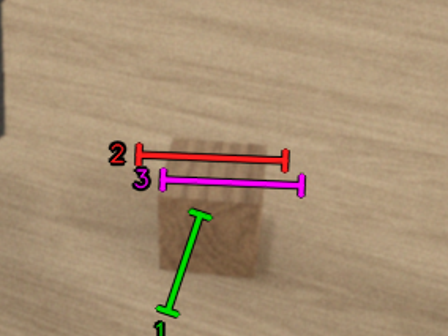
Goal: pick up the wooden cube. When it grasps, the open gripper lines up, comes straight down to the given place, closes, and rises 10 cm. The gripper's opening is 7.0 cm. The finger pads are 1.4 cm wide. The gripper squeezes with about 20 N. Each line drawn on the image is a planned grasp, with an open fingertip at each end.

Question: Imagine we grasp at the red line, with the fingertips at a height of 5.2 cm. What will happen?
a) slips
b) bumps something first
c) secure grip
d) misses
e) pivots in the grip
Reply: d
